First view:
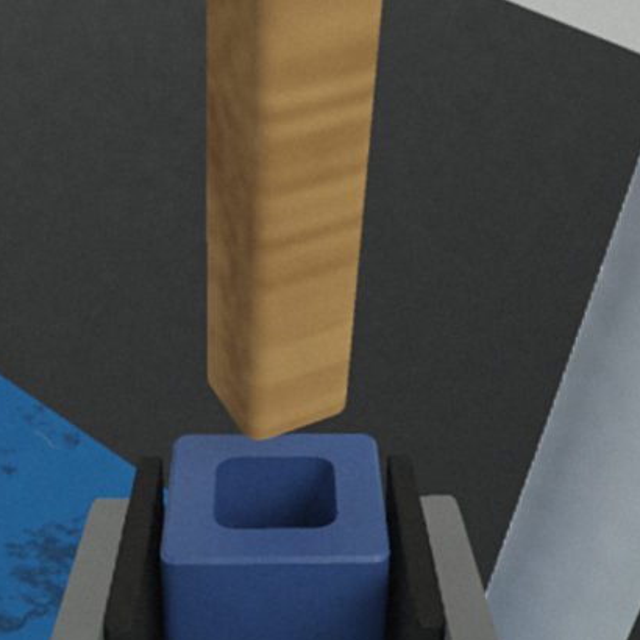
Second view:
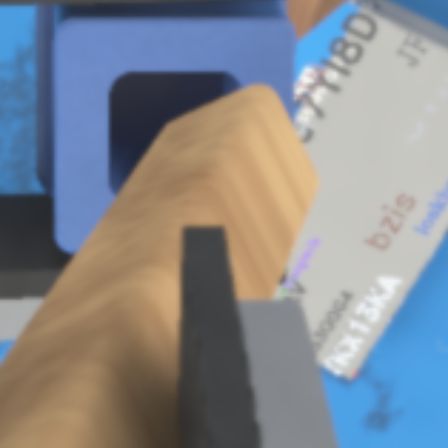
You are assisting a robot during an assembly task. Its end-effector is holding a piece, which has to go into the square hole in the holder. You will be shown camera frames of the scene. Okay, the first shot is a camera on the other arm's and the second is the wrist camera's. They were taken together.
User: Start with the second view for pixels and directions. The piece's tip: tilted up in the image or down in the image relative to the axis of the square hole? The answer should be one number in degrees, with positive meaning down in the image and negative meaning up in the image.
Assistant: -2
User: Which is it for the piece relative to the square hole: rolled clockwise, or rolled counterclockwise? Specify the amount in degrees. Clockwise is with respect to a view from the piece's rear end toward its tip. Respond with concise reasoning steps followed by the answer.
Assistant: Across its tip, its midline runs from (216, 109) to (265, 207)
Matched to the square hole, that would run from (241, 104) to (240, 212)
So it's rolled about 27° counterclockwise
Answer: counterclockwise, 27°
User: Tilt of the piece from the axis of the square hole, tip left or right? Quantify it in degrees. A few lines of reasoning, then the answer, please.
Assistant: Tip at (241, 158)
50 mm back along its center line: (107, 401)
If it were straight, that would be at (320, 379)
The difference has a component of 211.9 px left
At about 18.76 px/mm, that's 211.9 / 18.76 = 11.3 mm
Its rear end leans asin(11.3 / 50) = 13° that way, so its tip points right
Answer: right, 13°
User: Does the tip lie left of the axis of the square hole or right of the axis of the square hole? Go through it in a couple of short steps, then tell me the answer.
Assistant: Tip at (241, 158), square hole at (175, 137)
Gap along the axis ≈ 6.8 mm
Pushed straight in, it lands at (233, 137)
Its miss has a component of 57.7 px right
Scale that way ≈ 13.14 px/mm
Offset = 57.7 / 13.14 = 4.4 mm
Answer: right
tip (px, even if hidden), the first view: (275, 395)
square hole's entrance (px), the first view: (275, 491)
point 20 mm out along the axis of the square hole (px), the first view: (275, 280)
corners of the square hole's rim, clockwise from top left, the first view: (216, 457), (333, 456), (338, 528), (211, 529)
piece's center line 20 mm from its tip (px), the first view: (283, 206)
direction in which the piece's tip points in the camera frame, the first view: [-0.06, 0.76, 0.65]
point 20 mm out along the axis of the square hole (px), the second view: (193, 203)
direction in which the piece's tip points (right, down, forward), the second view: [0.17, -0.19, 0.97]
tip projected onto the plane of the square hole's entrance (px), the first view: (275, 461)
